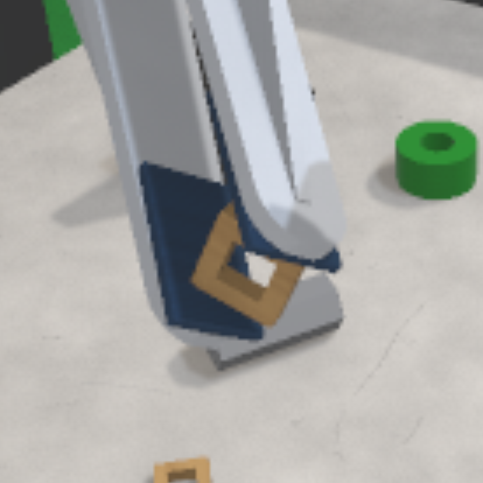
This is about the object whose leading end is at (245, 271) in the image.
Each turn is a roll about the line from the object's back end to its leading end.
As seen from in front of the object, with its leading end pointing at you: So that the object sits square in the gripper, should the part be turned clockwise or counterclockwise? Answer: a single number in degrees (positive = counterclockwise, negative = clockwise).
-18

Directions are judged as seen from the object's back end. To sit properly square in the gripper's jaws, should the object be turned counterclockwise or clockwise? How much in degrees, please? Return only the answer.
counterclockwise, 18°

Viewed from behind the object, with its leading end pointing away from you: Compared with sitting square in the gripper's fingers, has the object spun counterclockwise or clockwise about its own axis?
clockwise
